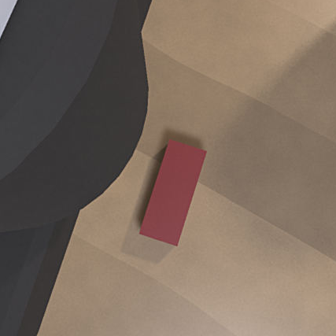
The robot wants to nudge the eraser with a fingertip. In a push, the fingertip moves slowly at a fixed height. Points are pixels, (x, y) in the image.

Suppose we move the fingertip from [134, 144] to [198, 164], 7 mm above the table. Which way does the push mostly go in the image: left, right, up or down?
right

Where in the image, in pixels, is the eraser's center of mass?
[173, 192]

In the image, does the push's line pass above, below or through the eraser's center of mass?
Above it

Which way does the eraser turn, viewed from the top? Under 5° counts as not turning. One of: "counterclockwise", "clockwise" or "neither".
clockwise
